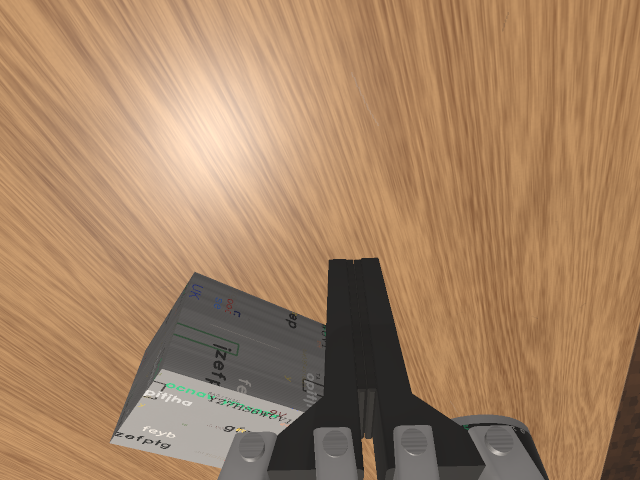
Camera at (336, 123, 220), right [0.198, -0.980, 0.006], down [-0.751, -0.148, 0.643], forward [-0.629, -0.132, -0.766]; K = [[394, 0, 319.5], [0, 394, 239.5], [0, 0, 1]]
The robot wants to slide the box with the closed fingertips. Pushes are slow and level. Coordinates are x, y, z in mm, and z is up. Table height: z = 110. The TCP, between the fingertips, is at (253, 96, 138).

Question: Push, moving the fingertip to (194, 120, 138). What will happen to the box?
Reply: It slides along with almost no turn.

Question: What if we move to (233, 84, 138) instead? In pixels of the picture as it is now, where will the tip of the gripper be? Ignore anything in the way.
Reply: (373, 330)

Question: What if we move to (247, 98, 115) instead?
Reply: (338, 247)
